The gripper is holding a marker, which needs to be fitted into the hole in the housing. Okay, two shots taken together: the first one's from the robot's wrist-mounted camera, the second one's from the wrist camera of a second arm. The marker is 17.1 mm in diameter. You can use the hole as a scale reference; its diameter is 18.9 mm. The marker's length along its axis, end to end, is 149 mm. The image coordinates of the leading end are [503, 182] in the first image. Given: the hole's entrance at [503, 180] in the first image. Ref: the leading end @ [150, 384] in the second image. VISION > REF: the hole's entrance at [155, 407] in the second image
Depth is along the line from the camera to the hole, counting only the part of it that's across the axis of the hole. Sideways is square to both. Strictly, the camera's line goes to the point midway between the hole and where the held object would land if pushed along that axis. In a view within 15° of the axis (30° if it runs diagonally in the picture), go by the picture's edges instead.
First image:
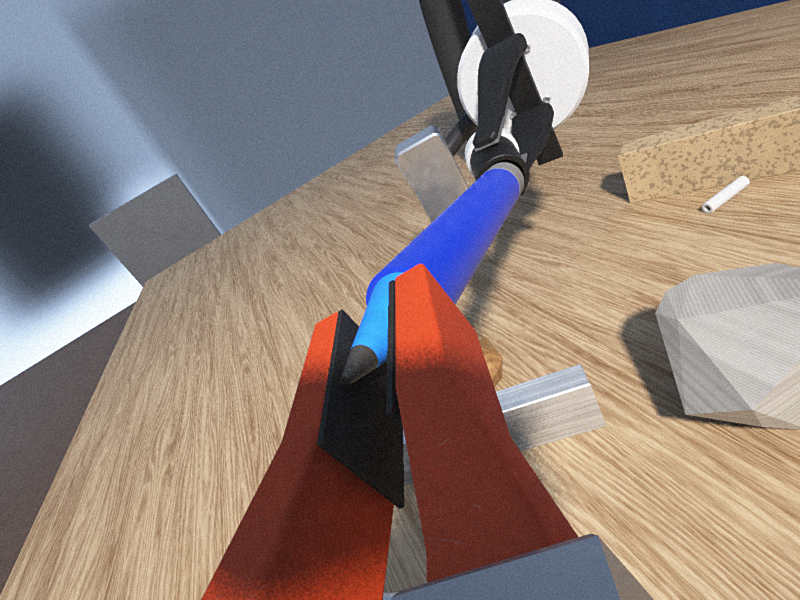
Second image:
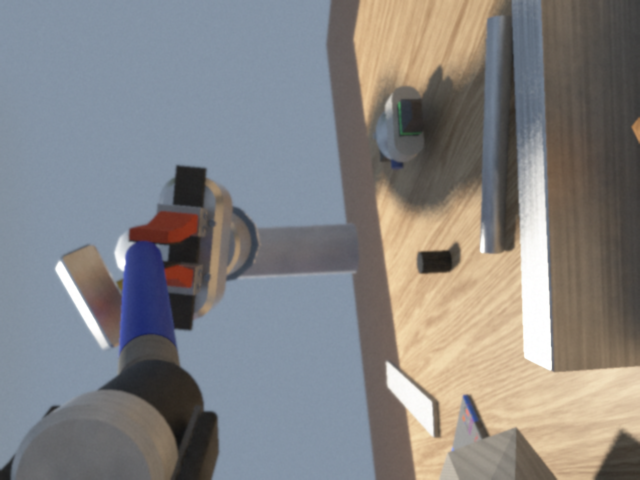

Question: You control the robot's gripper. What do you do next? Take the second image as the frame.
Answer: Tilt the marker's back end 19° to the right and 13° toward the bottom of the picture, pivoting on its leading end. Move the marker 6.8 mm to the right. Then push it straight in.
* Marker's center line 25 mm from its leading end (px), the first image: [492, 196]
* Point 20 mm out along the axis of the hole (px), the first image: [512, 198]
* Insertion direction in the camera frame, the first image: [0.00, -0.60, 0.80]
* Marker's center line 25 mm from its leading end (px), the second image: [148, 345]
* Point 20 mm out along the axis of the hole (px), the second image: [178, 383]
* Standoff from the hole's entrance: 16.8 mm
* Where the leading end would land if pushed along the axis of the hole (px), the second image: [127, 405]
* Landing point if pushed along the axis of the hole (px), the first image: [496, 168]
